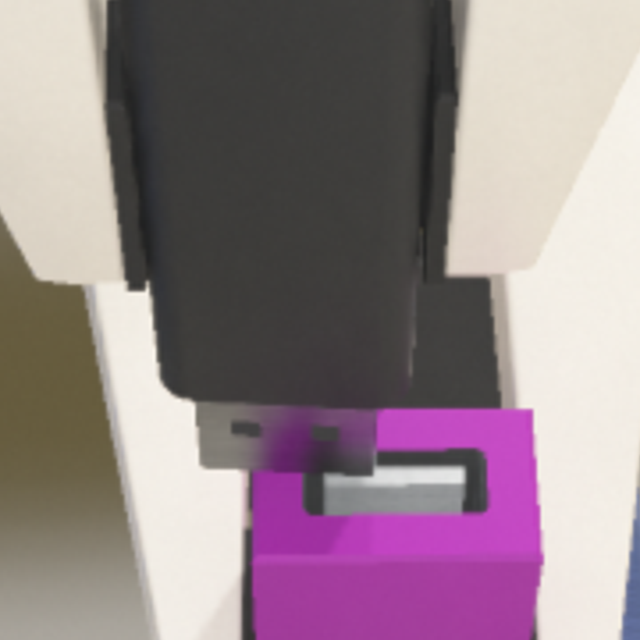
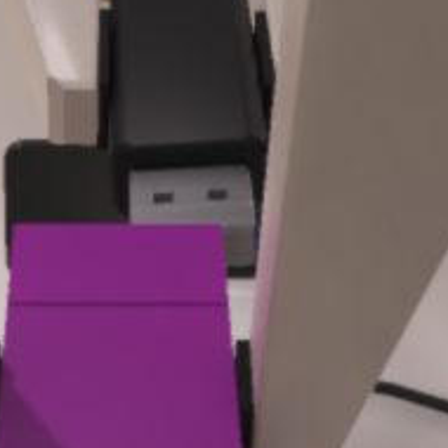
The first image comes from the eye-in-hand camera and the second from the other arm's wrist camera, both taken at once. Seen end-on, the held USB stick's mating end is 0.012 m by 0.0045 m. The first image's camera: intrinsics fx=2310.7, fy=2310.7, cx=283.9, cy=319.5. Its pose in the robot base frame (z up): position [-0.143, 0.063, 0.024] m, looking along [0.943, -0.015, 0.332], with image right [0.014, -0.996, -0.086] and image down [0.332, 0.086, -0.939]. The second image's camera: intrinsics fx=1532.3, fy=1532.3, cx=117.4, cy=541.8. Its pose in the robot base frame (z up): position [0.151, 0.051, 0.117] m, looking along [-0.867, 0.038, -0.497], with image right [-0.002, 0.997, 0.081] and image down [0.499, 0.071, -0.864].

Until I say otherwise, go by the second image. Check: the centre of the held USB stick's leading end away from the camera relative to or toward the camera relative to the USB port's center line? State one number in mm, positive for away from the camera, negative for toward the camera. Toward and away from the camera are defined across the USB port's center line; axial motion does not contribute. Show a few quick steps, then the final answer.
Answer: Tip at (193, 249), USB port at (117, 274)
Gap along the axis ≈ 0.2 mm
Pushed straight in, it lands at (193, 250)
Its miss has a component of 21.6 px toward the camera
Scale that way ≈ 8.74 px/mm
Offset = 21.6 / 8.74 = 2.5 mm
Answer: -2.5
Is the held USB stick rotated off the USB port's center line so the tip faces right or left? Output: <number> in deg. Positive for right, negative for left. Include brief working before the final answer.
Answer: Tip at (193, 249)
50 mm back along its center line: (178, 11)
If it were straight, that would be at (178, 11)
The difference has a component of 0.2 px right
At about 8.43 px/mm, that's 0.2 / 8.43 = 0.0 mm
Its rear end leans asin(0.0 / 50) = 0° that way
Answer: 0
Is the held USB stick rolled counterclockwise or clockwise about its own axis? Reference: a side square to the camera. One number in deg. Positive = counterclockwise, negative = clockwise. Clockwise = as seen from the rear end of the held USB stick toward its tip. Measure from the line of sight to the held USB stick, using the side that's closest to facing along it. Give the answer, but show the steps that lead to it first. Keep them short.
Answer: Across its tip, its midline runs from (130, 253) to (256, 245)
Square to the camera, that would run from (130, 254) to (256, 244)
So it's rolled about 1° counterclockwise
Answer: +1
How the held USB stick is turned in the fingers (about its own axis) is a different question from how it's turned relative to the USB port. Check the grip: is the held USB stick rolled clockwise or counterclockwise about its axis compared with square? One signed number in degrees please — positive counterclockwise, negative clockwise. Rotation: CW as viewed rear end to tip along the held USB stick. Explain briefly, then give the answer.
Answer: Across its tip, its midline runs from (130, 253) to (256, 245)
Square in the fingers, that would run from (130, 248) to (256, 250)
So it's rolled about 5° clockwise
Answer: -5
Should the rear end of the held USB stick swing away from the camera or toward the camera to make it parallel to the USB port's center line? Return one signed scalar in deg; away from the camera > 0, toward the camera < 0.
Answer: 0
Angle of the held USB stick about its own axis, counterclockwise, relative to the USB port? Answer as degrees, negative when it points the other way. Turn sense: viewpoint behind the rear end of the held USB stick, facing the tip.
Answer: -4
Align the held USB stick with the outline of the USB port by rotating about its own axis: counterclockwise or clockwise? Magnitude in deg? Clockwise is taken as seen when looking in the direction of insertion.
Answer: 4° counterclockwise
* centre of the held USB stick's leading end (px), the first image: (289, 446)
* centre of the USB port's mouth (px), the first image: (395, 481)
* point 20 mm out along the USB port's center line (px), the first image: (403, 316)
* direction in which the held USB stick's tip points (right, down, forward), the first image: [0.01, 0.56, 0.83]
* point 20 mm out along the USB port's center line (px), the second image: (117, 165)
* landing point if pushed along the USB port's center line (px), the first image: (289, 447)
